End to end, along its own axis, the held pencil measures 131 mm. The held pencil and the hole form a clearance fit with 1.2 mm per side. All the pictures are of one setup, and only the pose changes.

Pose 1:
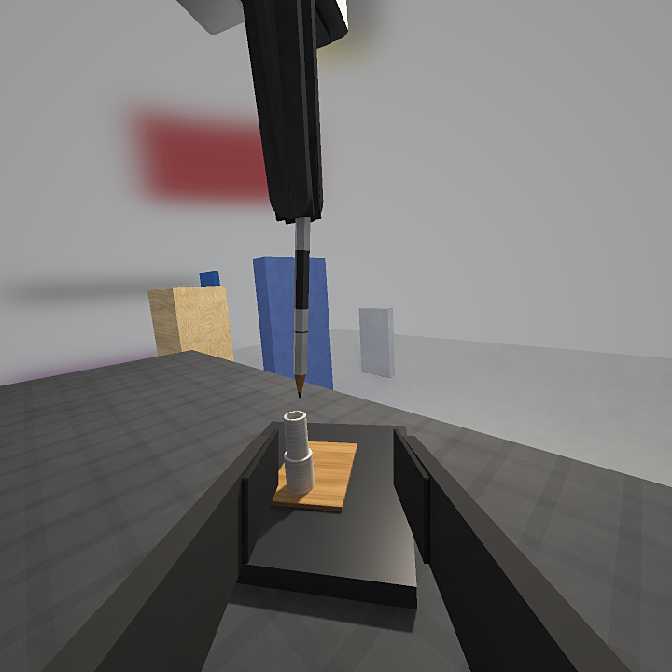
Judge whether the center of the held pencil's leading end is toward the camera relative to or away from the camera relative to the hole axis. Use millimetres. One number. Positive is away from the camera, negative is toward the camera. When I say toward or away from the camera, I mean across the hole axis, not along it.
1.5
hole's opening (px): [294, 415]
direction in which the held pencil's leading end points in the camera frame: [-0.04, 0.98, 0.22]

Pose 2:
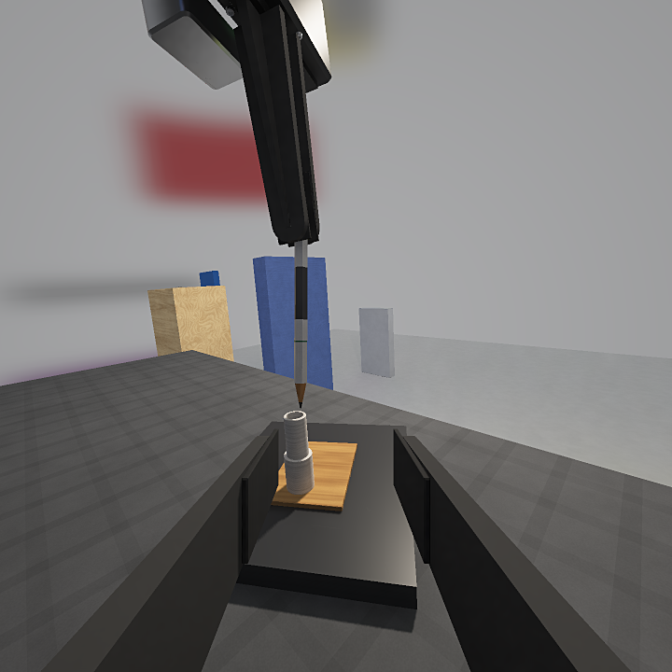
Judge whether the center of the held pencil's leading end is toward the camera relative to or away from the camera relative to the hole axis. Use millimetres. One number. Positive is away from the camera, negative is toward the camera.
2.9
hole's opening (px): [294, 415]
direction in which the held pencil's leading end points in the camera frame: [0.00, 1.00, 0.00]

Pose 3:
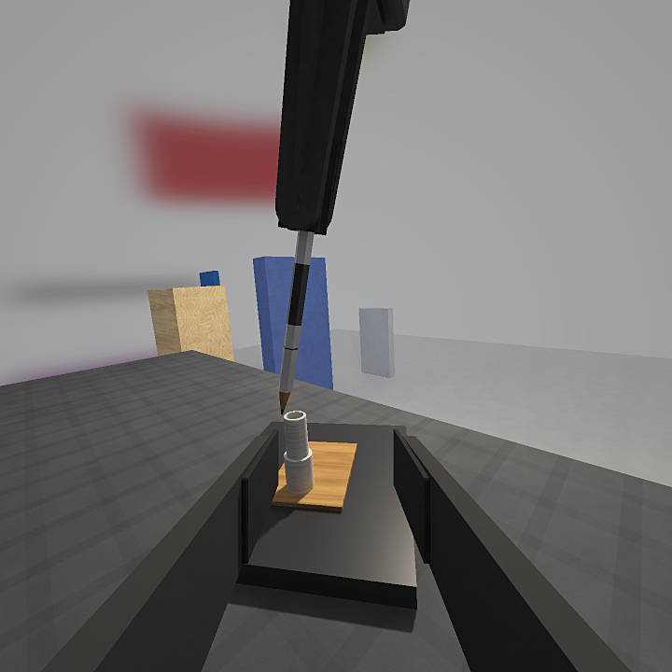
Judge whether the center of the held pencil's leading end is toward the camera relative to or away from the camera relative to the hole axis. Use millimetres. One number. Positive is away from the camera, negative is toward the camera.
-6.5
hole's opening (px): [294, 415]
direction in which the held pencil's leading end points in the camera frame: [-0.16, 0.96, 0.25]

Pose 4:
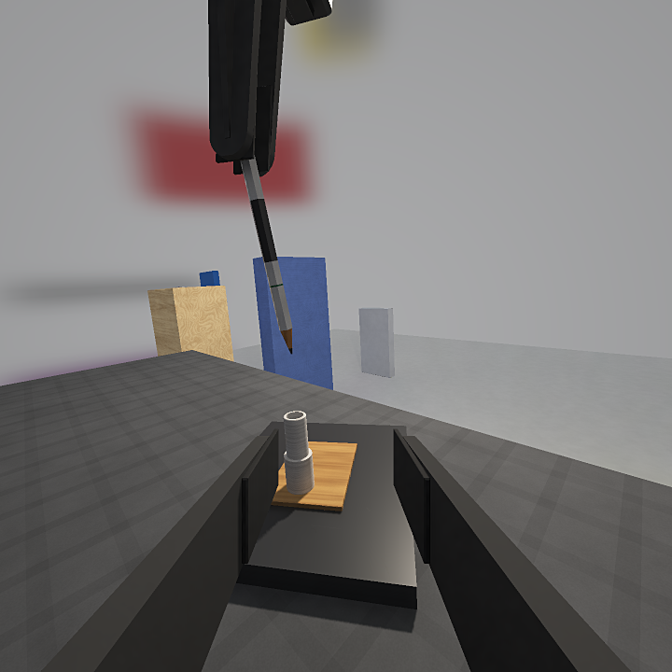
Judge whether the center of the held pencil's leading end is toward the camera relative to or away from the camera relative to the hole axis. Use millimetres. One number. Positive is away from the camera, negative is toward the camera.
3.5
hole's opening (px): [294, 415]
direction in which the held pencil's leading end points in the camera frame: [0.18, 0.95, 0.25]

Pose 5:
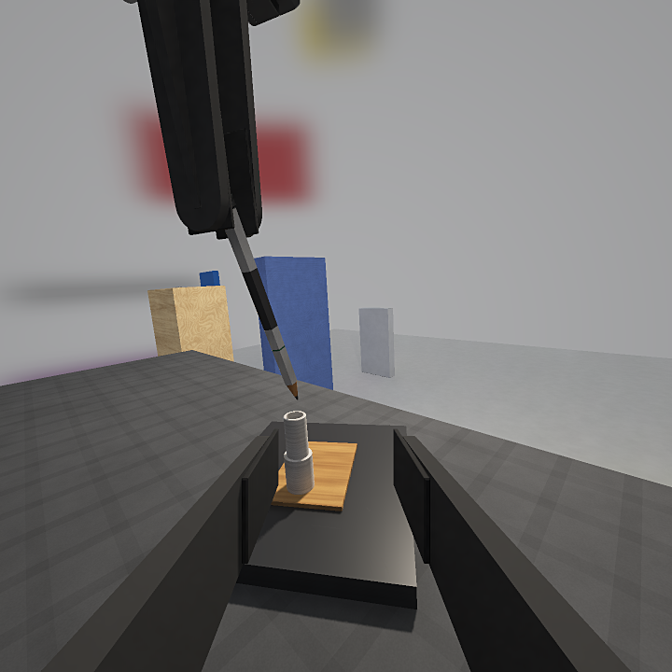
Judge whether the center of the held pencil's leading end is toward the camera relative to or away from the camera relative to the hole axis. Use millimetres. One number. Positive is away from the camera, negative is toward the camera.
4.1
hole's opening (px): [294, 415]
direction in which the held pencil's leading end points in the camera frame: [0.19, 0.81, 0.55]

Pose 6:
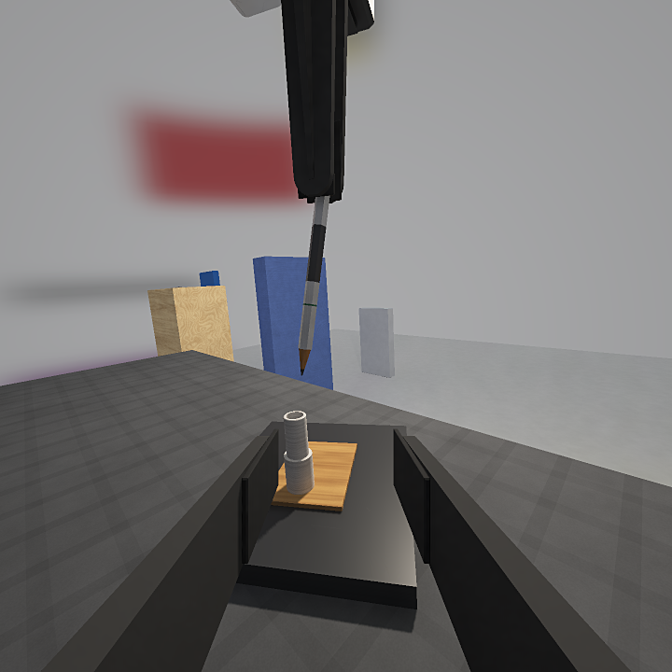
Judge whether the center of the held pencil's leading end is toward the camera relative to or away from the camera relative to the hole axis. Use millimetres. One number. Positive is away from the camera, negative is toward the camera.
-3.4
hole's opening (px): [294, 415]
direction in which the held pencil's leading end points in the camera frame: [-0.12, 0.99, 0.05]

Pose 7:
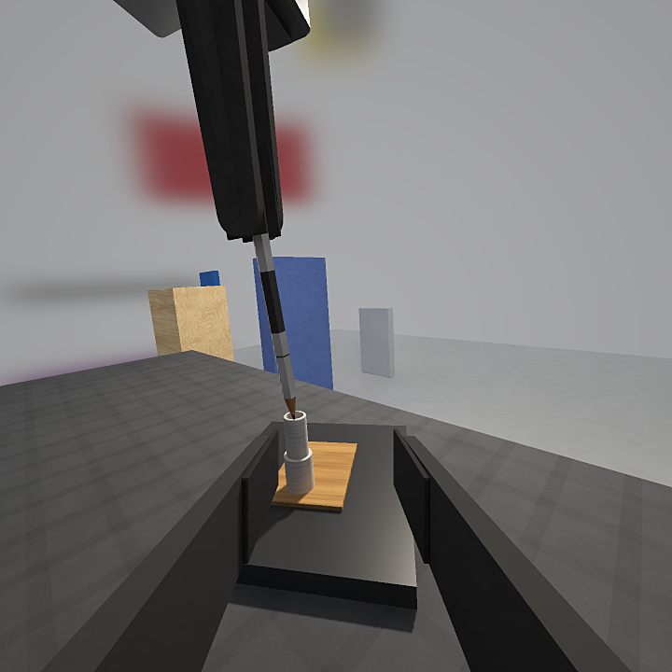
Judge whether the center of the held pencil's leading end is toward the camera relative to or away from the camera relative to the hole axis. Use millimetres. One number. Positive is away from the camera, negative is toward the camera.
-6.7
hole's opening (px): [294, 415]
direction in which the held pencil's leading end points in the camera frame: [0.12, 0.94, 0.31]

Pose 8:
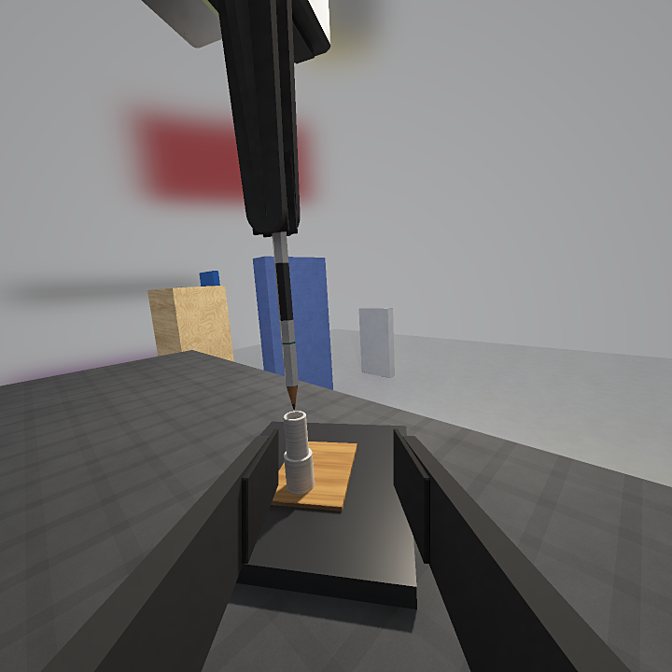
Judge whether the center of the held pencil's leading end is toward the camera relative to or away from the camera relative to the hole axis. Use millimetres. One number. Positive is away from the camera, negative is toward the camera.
0.0
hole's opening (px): [294, 415]
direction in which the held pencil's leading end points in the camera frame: [0.06, 0.98, 0.17]
